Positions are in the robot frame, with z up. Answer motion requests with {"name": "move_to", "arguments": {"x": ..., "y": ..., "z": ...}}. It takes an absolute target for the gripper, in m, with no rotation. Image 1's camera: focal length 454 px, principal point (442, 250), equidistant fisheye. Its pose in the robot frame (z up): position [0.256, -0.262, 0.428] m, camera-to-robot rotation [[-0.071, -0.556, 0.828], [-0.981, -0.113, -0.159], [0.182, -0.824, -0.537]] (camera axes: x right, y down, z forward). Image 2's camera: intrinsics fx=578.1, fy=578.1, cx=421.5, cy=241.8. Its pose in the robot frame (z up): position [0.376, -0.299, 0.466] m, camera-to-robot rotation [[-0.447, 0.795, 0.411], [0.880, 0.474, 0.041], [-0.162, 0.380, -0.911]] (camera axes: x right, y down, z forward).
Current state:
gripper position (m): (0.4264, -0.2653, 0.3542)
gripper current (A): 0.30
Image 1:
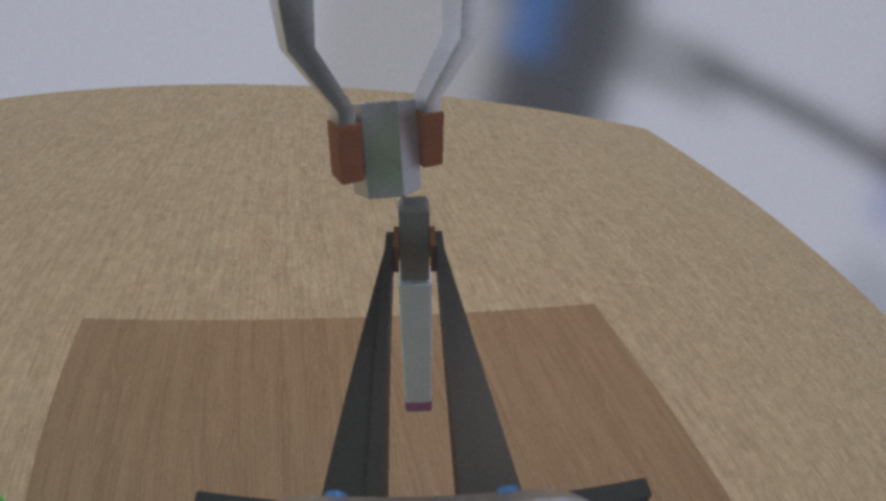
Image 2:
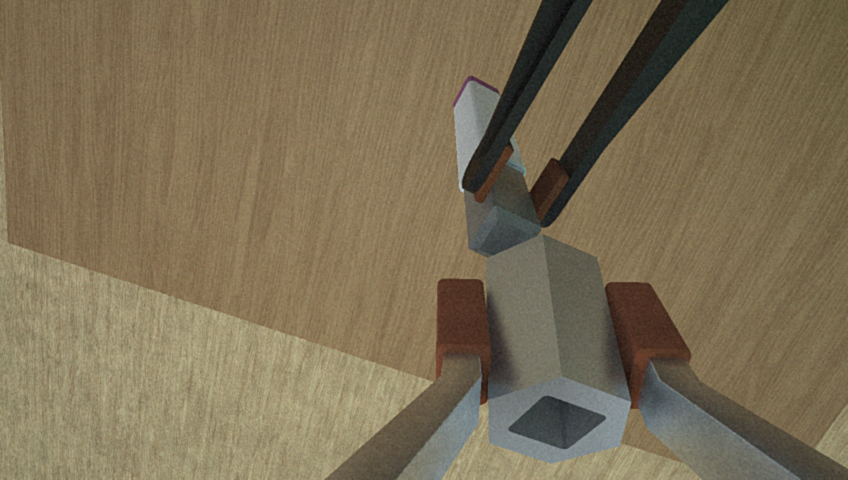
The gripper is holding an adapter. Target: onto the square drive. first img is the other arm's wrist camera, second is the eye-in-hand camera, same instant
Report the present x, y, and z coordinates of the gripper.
(0.4264, -0.2653, 0.3542)
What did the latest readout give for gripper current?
0.30 A
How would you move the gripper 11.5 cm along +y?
{"name": "move_to", "arguments": {"x": 0.4264, "y": -0.1503, "z": 0.3542}}
